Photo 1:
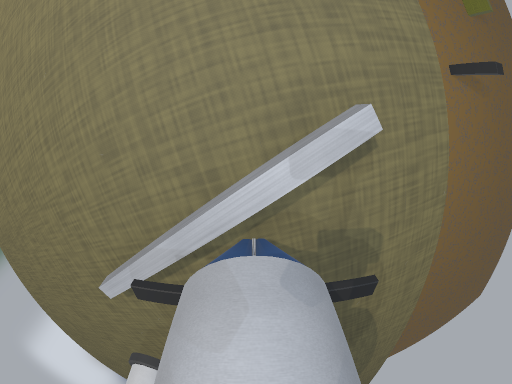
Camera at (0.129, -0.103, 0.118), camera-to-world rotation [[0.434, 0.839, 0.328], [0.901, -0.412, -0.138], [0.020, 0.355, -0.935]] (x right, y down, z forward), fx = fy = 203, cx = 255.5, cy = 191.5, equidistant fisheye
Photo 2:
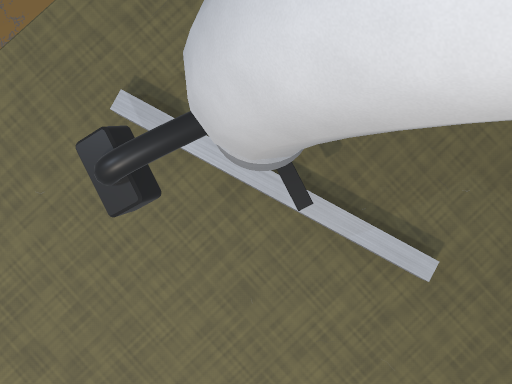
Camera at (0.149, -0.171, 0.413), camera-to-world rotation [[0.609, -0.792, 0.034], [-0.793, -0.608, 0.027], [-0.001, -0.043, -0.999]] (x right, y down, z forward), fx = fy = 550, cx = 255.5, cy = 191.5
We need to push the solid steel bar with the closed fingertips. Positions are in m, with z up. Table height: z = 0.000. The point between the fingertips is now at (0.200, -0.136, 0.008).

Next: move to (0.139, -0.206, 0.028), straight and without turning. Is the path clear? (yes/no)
no
